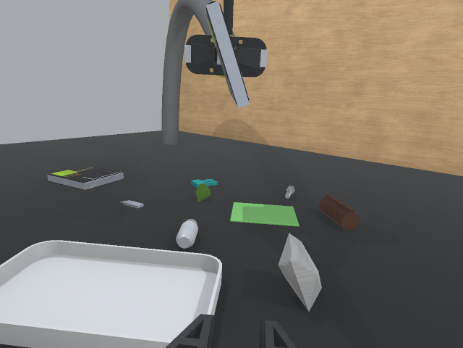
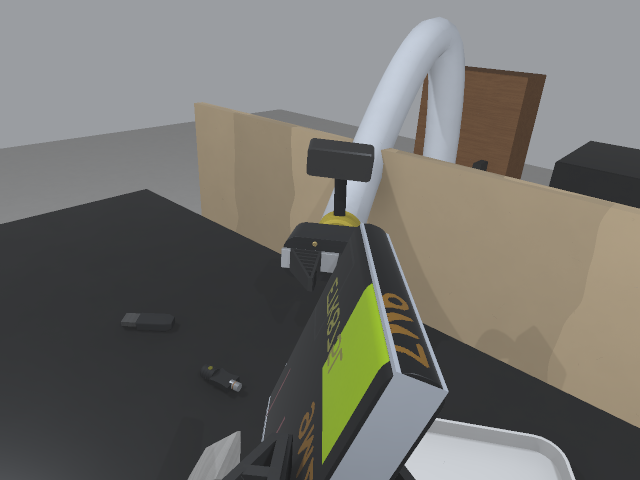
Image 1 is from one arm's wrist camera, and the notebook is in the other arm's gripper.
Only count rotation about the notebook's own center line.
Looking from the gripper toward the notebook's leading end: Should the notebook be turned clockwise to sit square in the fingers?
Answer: No
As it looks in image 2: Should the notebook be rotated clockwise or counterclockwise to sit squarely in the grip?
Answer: Counterclockwise
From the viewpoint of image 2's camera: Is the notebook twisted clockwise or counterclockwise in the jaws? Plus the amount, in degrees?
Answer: 21° clockwise
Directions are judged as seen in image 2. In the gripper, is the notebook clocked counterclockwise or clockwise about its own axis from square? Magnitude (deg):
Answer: 21° clockwise
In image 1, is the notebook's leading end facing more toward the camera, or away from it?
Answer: Toward
